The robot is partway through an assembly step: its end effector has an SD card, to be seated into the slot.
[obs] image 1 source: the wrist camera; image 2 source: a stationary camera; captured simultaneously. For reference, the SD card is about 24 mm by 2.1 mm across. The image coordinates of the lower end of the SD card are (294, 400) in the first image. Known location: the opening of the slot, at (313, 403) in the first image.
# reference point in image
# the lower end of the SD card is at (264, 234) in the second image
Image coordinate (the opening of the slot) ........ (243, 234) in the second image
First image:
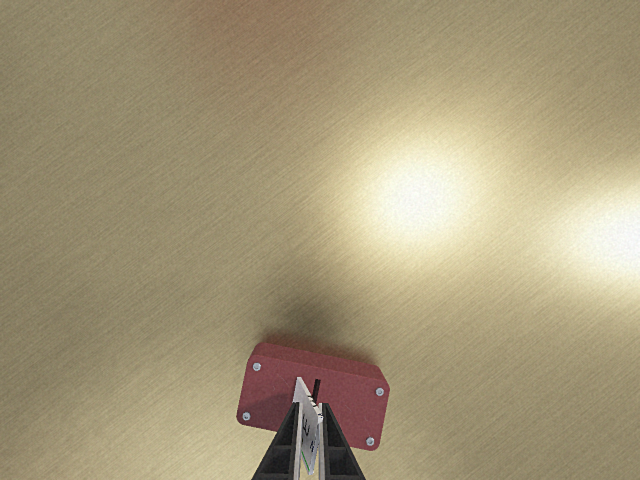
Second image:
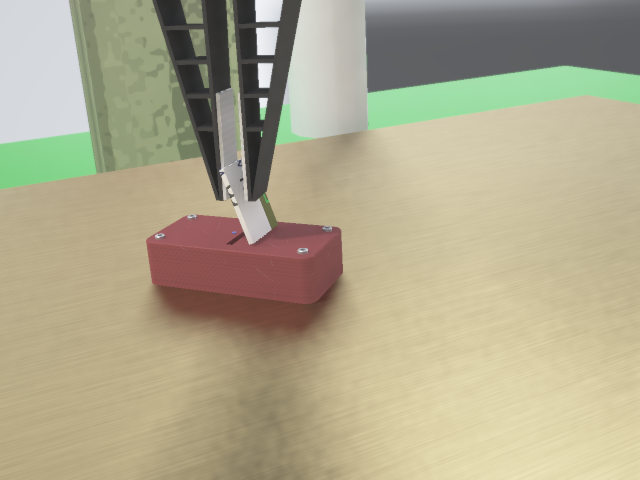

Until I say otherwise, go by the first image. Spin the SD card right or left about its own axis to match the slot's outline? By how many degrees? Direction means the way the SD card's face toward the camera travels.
1 degree right
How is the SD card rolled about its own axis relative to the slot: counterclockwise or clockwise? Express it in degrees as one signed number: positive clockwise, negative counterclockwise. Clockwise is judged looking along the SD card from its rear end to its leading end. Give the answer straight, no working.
-1
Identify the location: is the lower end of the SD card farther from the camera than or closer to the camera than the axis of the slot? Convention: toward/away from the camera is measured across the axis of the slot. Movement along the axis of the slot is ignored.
Closer
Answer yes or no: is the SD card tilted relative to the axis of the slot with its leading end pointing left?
Yes
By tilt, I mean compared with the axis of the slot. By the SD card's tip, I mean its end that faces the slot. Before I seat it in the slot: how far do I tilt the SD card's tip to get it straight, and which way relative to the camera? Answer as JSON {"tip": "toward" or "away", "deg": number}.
{"tip": "away", "deg": 4}
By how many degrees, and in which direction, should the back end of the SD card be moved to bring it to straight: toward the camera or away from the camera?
4°, toward the camera
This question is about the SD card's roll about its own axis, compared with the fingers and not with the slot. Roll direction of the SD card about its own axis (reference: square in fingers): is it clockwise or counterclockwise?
Clockwise
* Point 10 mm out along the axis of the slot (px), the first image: (313, 414)
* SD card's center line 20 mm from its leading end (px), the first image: (306, 426)
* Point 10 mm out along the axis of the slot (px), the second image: (241, 211)
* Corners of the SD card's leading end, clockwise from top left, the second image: (249, 245), (274, 226), (278, 225), (253, 243)
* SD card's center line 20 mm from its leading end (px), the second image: (246, 189)
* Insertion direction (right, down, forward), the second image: [0.05, 0.94, 0.35]
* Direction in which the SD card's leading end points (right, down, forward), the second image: [0.35, 0.91, 0.20]
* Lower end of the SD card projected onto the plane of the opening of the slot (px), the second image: (264, 236)
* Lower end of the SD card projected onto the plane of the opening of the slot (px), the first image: (294, 399)
